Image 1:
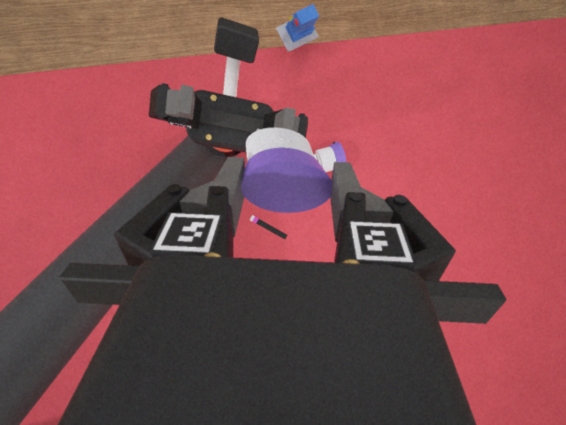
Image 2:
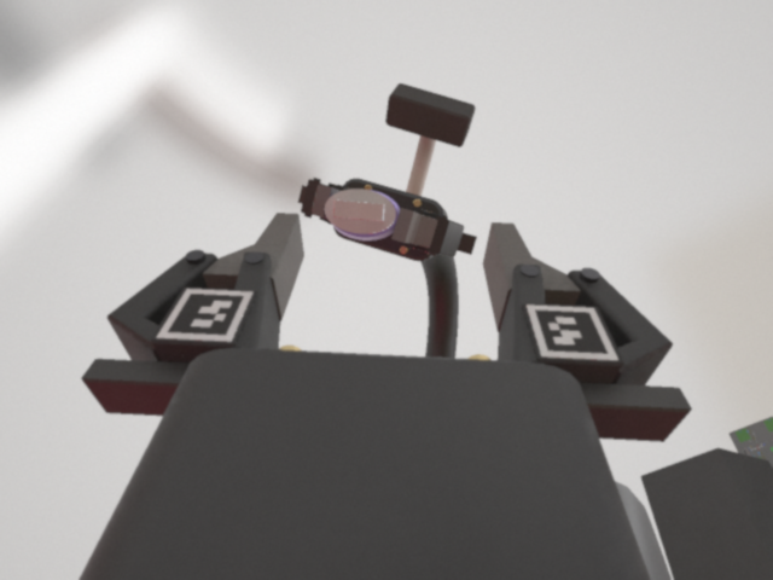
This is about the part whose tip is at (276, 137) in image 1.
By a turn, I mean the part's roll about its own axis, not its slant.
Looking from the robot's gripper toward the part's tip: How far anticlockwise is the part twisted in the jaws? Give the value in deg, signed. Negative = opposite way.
-12

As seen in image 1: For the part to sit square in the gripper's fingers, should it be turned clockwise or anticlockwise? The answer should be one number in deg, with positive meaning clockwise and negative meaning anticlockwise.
-12

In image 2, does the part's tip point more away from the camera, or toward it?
Toward

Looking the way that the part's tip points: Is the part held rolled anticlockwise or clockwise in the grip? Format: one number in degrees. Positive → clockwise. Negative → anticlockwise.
12

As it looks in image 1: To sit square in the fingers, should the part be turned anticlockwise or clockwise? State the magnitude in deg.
12° anticlockwise
